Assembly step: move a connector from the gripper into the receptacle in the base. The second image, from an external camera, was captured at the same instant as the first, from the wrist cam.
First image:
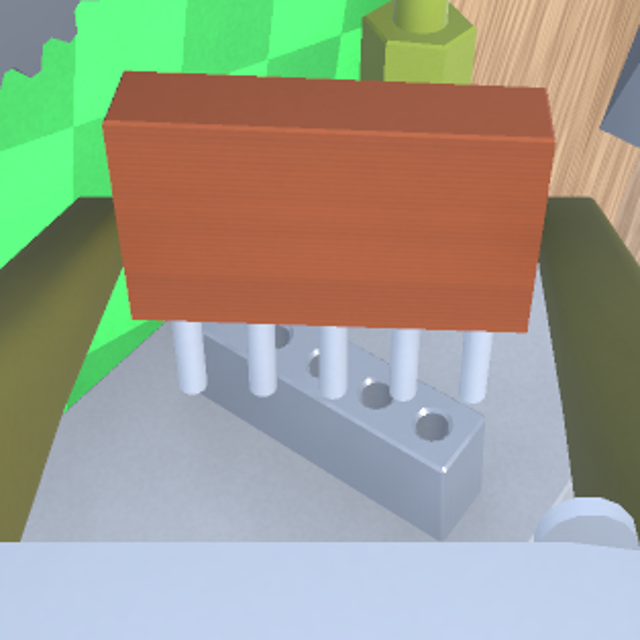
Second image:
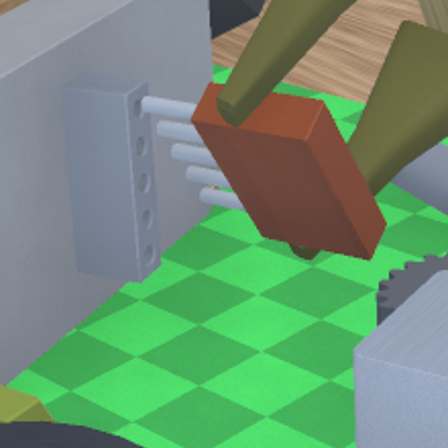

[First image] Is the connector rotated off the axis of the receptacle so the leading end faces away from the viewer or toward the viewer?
Toward
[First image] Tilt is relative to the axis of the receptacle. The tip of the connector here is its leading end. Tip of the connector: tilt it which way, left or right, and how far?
4° to the right
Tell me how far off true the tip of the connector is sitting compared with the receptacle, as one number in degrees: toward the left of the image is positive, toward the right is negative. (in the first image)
4°
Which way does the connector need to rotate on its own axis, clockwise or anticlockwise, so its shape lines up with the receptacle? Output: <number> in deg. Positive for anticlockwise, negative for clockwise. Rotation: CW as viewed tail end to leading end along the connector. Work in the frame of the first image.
-34
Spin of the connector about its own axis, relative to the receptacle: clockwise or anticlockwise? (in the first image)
Anticlockwise
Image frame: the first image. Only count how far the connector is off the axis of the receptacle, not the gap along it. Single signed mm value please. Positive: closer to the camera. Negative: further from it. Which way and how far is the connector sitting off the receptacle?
8
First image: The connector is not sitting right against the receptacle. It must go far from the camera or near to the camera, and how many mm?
Far from the camera, by 8 mm.
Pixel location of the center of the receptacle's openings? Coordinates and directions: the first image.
(324, 363)
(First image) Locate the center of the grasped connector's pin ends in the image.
(333, 388)
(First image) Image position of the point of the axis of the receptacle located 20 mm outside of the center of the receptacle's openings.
(312, 249)
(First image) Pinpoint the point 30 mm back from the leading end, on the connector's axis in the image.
(333, 182)
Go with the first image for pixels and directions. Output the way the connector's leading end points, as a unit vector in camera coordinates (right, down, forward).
[-0.05, 0.80, 0.60]
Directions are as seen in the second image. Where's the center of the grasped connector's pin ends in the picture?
(175, 150)
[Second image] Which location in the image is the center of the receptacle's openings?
(144, 183)
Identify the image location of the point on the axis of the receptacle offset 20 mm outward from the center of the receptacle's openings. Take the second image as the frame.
(233, 196)
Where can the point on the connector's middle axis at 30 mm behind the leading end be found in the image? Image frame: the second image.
(305, 175)
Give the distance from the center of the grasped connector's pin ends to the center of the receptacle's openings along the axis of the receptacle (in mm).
5 mm
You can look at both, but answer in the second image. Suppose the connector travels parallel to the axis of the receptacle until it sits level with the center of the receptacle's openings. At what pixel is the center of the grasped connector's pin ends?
(155, 147)
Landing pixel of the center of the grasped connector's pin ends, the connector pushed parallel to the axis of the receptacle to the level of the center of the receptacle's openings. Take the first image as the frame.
(335, 413)
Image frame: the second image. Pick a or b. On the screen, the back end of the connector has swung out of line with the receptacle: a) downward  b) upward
a
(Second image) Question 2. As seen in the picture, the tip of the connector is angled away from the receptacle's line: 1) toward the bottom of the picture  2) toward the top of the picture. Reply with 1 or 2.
2
